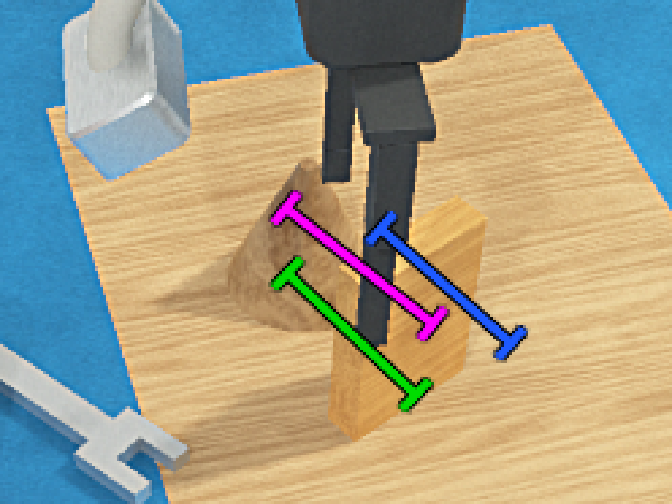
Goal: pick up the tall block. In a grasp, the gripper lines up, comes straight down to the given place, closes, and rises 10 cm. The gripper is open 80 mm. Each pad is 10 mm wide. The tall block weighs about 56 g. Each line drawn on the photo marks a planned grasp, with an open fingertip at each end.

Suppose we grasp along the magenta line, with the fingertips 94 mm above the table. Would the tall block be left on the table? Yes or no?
Yes
